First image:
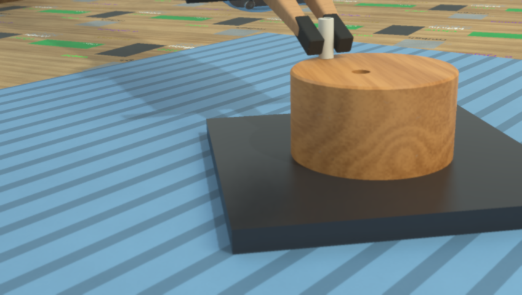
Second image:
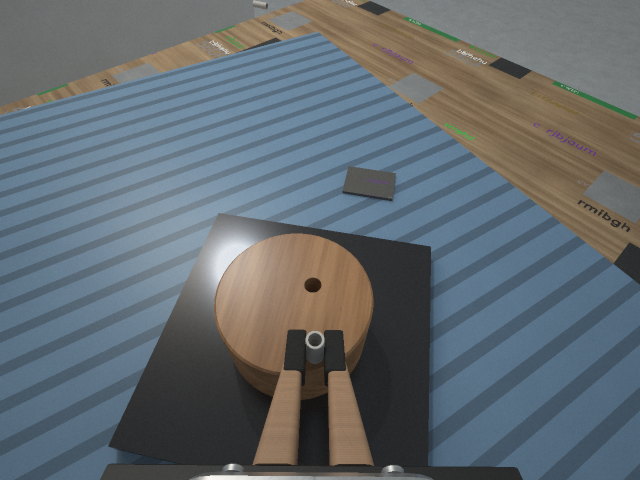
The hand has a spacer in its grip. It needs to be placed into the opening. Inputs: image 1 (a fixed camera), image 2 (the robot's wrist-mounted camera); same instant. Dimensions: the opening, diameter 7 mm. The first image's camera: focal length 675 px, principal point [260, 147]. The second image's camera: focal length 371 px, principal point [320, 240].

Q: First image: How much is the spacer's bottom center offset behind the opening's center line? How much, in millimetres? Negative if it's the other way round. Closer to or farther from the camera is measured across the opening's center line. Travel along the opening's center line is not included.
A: 25.5
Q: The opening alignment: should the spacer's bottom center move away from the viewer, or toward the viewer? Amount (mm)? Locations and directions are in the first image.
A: toward, 25.5 mm
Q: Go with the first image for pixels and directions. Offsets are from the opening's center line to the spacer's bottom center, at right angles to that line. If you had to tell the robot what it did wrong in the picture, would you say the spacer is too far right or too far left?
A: I'd say it's too far left.
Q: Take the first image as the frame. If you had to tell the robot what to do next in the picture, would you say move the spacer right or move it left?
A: I'd say move it right.
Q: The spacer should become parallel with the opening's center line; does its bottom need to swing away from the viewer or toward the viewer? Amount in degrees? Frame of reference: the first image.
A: away, 2 deg
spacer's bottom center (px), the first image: [326, 57]
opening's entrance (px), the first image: [360, 71]
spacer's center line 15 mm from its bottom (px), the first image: [325, 20]
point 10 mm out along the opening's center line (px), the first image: [361, 44]
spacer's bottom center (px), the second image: [315, 355]
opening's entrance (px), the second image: [312, 285]
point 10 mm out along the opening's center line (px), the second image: [312, 271]
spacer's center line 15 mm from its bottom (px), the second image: [315, 340]
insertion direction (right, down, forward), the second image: [-0.01, 0.60, 0.80]
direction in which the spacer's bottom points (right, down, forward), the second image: [-0.01, 0.57, 0.82]
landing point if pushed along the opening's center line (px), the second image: [315, 355]
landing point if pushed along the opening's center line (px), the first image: [326, 58]
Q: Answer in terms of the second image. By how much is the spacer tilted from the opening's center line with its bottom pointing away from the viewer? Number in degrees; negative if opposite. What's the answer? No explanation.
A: 2
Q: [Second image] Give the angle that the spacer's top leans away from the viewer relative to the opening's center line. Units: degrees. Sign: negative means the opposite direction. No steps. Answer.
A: -2
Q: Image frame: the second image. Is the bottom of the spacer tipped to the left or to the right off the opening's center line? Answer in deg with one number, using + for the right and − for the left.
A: 0
